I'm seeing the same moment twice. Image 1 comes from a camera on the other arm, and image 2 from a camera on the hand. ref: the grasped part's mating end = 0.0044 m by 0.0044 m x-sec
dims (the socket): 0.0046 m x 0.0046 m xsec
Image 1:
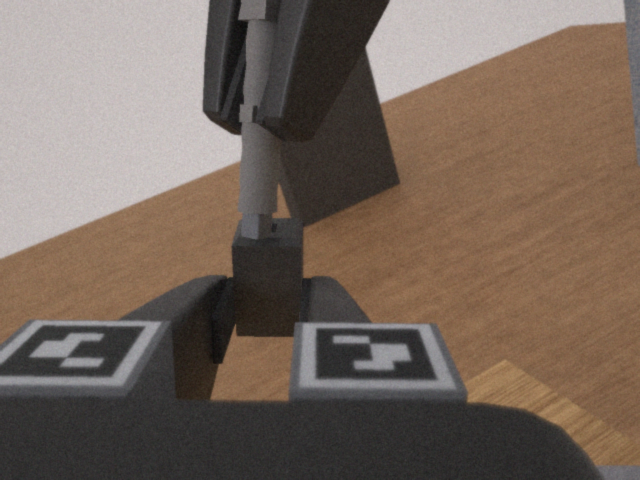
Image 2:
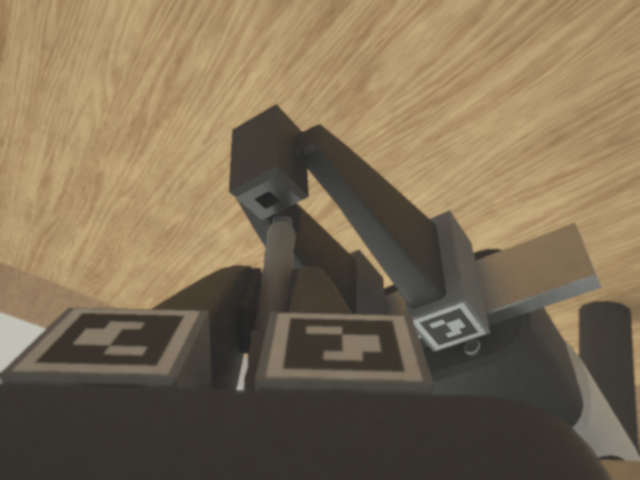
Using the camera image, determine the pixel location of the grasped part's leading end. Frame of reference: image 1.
(256, 236)
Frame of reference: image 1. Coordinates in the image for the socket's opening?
(265, 227)
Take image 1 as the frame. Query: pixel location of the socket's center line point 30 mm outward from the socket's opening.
(260, 78)
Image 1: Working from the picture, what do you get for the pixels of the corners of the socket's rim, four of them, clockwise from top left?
(255, 223), (277, 223), (275, 232), (253, 232)
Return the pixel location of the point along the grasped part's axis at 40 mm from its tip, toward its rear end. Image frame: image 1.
(268, 18)
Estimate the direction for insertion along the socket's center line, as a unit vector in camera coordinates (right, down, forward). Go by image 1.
[-0.01, 0.90, 0.43]
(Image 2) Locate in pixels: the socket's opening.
(267, 200)
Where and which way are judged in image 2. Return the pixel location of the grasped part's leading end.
(282, 223)
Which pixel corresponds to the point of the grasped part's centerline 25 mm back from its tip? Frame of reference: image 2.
(274, 296)
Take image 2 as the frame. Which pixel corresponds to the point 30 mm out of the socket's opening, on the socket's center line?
(267, 311)
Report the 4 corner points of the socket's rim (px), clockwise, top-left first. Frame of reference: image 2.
(253, 199), (269, 190), (281, 201), (265, 209)
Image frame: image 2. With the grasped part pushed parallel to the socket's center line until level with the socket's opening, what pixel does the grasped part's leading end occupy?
(282, 218)
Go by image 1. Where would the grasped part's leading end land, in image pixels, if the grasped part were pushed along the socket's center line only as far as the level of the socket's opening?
(256, 243)
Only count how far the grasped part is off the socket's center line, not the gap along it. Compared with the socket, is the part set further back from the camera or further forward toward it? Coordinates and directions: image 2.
Further back
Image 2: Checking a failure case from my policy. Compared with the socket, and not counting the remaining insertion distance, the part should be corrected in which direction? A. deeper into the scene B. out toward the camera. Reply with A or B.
B
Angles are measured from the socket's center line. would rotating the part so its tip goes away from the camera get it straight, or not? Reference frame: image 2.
no
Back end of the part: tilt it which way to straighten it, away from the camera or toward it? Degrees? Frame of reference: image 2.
Away from the camera, 13°
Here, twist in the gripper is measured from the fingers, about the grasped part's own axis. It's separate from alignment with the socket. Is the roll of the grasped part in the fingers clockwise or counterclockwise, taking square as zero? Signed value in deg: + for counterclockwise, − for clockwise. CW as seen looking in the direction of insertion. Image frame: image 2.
0
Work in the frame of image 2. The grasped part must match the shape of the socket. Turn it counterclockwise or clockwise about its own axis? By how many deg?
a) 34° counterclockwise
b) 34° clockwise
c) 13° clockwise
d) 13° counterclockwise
a
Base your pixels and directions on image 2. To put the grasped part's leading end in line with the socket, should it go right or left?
Left
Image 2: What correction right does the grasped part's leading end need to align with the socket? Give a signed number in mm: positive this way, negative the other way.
-3.5
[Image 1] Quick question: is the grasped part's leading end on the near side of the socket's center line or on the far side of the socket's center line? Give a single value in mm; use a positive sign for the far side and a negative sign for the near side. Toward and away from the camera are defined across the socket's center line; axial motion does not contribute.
-7.3
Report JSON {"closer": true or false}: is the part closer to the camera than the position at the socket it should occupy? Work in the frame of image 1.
{"closer": true}
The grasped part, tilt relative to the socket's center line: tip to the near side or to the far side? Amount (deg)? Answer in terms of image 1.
Near side, 13°
